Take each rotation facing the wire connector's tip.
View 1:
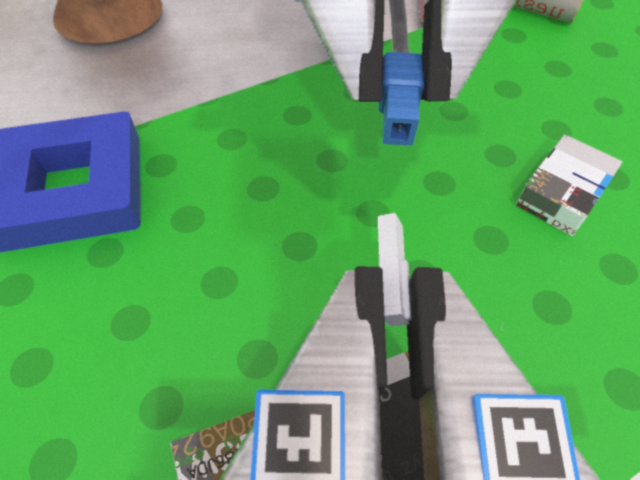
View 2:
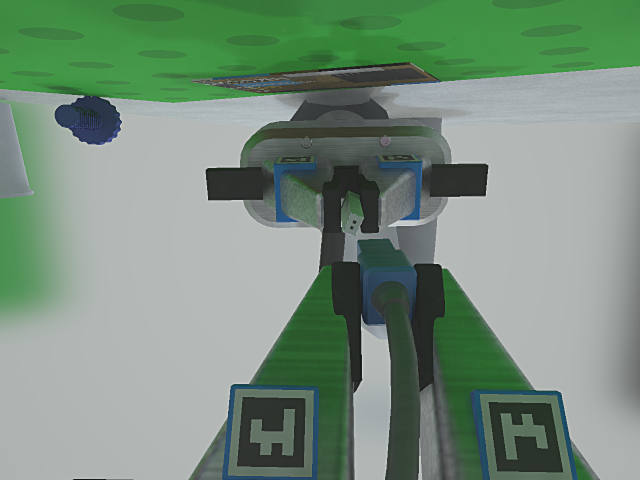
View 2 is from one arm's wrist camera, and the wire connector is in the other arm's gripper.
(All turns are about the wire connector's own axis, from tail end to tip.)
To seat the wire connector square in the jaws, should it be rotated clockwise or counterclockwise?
counterclockwise
